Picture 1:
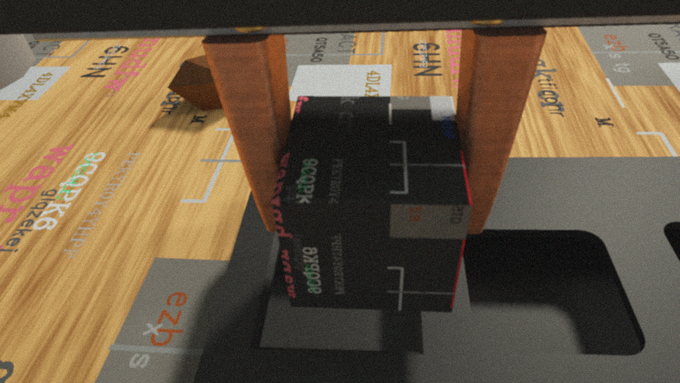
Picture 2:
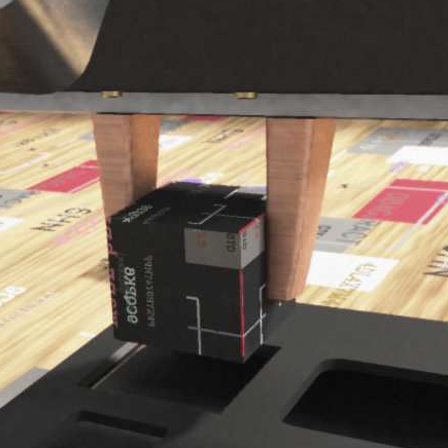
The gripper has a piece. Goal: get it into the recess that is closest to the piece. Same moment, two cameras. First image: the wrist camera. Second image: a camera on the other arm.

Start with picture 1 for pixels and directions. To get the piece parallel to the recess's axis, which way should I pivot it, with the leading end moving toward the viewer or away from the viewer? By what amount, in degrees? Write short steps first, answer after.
If it were straight, the piece would be seen about 41° from end-on
It's seen about 41° from end-on
Its top leans 41 - 41 = 0°
Answer: 0°
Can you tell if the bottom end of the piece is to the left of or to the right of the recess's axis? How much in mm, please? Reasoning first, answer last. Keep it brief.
Leading end at [372, 250], recess at [340, 281]
Gap along the axis ≈ 13.2 mm
Pushed straight in, it lands at [373, 283]
Its miss has a component of 32.0 px to the right
Scale that way ≈ 3.83 px/mm
Offset = 32.0 / 3.83 = 8.4 mm
Answer: right, 8.4 mm
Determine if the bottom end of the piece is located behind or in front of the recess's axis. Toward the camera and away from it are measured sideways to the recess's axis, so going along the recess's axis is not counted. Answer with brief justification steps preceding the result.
Picture 1: leading end at [372, 250], recess at [340, 281]
Picture 2: leading end at [206, 325], recess at [180, 365]
Let g be the gap along the axis, d the offset away from picture 1's camera, and s the offset to the right in picture 1
s ≈ 8.4 mm
In picture 1 it looks 6.6 mm out along the axis: 0.61 g + 0.79 d - 0.04 s = 6.6
In picture 2 it looks 10.0 mm out along the axis: 0.9 g + 0.4 d - 0.16 s = 10.0
Solving: g = 13.2 mm, d = -1.5 mm
Answer: in front
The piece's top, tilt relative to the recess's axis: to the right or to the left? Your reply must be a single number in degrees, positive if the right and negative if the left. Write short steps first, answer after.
Leading end at [372, 250]
30 mm back along its center line: [372, 151]
If it were straight, that would be at [369, 151]
The difference has a component of 2.8 px to the right
At about 4.97 px/mm, that's 2.8 / 4.97 = 0.6 mm
Its top leans asin(0.6 / 30) = 1° that way, so its leading end points to the left
Answer: 1
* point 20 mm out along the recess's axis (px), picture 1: [335, 228]
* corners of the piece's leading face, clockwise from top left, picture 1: [311, 200], [437, 203], [448, 311], [293, 306]
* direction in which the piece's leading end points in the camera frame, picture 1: [0.04, 0.74, 0.67]
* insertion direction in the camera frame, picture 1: [0.06, 0.74, 0.67]
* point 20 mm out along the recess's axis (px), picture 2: [175, 295]
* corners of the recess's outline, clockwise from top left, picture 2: [83, 383], [150, 328], [274, 348], [217, 410]
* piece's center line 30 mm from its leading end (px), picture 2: [202, 213]
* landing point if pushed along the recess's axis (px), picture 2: [208, 371]
